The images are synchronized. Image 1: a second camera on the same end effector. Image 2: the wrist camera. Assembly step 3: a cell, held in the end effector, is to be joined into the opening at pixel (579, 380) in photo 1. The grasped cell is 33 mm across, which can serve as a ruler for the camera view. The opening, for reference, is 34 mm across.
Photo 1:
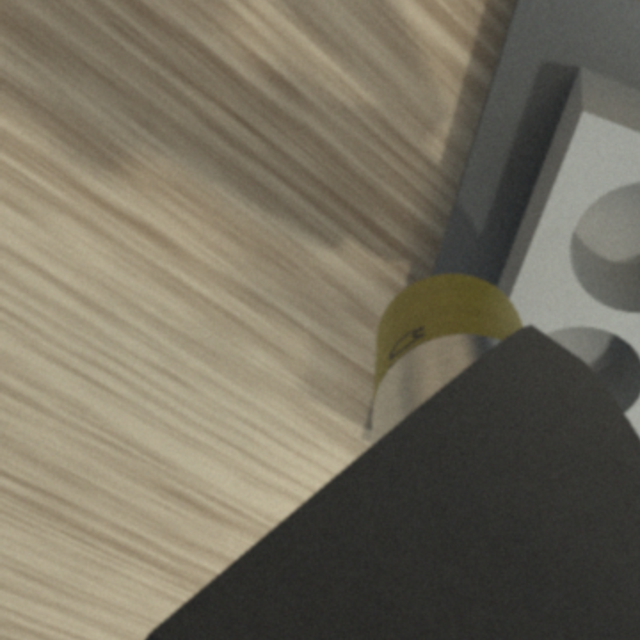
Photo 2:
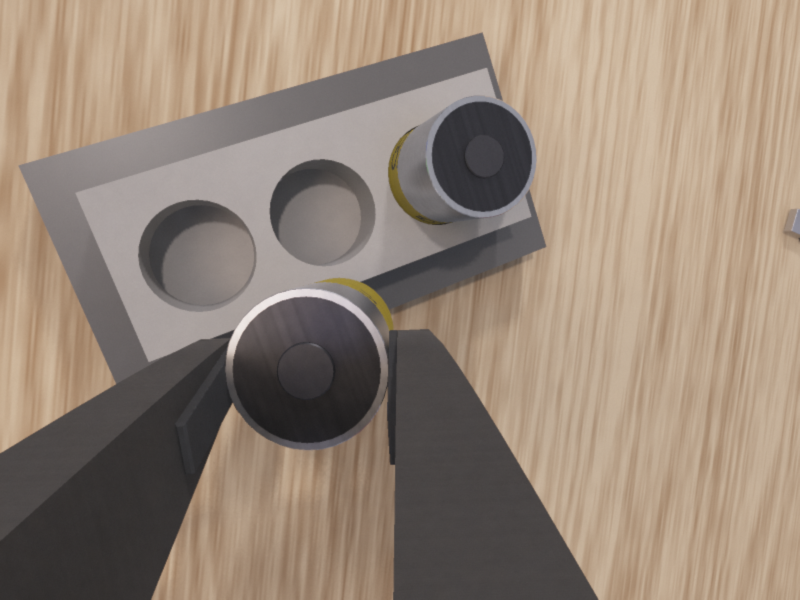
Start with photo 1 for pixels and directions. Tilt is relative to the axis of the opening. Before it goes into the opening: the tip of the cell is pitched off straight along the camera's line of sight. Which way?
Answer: Away from the lens
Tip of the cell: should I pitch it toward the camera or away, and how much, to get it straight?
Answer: Toward, 13°
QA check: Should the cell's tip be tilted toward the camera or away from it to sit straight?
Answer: The tip should be tilted 13° toward the camera.
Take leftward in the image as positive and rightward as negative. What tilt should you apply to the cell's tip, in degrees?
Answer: -10°
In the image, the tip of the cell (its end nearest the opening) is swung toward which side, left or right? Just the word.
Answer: left
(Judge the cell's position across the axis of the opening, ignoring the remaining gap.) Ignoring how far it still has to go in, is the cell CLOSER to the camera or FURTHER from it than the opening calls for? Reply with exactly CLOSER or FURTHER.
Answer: CLOSER
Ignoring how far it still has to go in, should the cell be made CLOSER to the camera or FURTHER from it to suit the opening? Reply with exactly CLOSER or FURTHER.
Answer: FURTHER
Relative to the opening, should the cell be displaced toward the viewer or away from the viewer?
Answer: Away from the viewer
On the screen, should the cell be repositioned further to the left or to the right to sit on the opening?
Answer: It should be repositioned further to the right.
